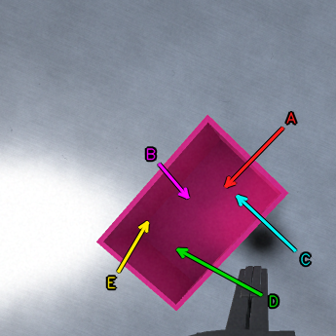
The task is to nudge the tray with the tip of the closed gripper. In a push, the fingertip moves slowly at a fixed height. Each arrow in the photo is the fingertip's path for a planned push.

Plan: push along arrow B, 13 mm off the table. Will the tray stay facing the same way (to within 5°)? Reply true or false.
true
